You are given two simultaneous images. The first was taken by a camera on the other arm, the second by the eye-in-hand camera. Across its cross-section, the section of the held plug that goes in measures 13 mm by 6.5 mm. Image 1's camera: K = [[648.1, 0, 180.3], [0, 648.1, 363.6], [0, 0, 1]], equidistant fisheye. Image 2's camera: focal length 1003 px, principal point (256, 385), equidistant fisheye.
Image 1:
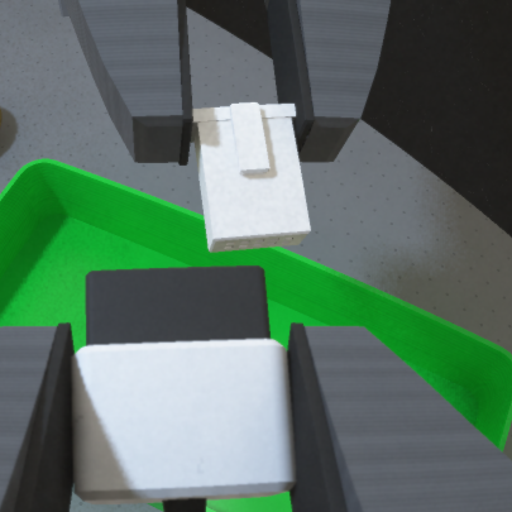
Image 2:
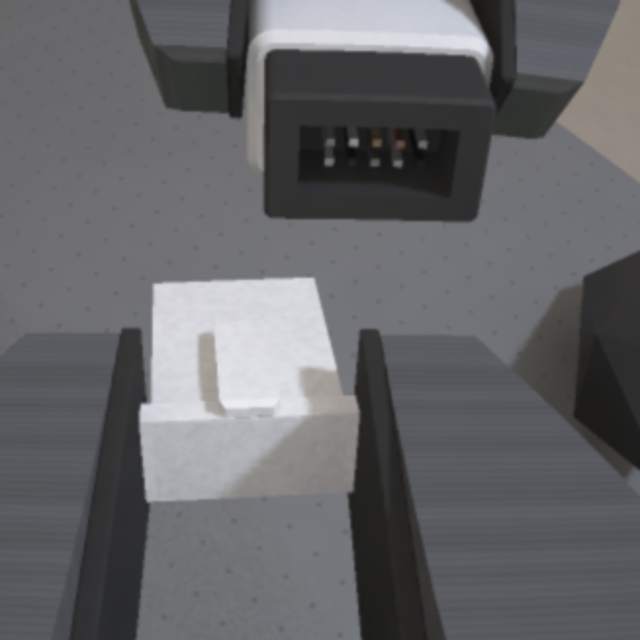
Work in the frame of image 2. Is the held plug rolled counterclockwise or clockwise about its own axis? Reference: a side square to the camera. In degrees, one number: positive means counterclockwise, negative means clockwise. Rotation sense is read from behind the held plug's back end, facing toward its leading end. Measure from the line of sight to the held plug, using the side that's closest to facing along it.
-5
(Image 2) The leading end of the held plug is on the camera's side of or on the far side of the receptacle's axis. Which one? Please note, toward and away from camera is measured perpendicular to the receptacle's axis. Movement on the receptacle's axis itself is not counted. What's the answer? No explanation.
far side
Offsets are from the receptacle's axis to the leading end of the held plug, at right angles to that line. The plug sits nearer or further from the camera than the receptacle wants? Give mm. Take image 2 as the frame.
Further, 7.8 mm.
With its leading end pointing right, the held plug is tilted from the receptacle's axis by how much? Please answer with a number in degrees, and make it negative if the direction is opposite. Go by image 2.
-5
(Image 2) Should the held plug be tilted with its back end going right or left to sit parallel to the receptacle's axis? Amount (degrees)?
left, 5 degrees
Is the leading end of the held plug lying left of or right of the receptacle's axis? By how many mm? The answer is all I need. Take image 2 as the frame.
left, 12.8 mm
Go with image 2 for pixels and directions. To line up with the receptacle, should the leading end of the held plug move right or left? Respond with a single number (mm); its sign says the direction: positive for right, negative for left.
12.8
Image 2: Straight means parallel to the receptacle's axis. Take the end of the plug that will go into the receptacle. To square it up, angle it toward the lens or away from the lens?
Toward the lens
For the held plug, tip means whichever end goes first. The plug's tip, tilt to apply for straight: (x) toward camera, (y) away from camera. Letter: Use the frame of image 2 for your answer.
x
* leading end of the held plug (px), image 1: (258, 243)
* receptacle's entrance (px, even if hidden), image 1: (173, 287)
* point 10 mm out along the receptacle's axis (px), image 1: (170, 210)
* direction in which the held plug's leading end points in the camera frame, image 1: [0.12, 0.99, -0.07]
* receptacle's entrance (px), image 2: (377, 162)
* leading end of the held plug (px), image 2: (234, 312)
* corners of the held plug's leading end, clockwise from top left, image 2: (153, 281), (313, 275), (310, 342), (157, 348)
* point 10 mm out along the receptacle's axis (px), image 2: (390, 232)
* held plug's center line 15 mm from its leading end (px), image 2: (246, 423)
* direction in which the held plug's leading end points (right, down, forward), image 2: [-0.08, -0.58, 0.81]
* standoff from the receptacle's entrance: 9.4 mm
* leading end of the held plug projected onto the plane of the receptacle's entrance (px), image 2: (235, 243)
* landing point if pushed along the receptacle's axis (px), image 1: (265, 309)
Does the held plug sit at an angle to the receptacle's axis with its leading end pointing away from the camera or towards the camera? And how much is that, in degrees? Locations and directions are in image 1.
away, 10 degrees
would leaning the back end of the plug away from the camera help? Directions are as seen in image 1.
yes
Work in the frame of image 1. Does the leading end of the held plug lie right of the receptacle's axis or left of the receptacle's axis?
right
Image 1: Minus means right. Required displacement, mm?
10.9 mm
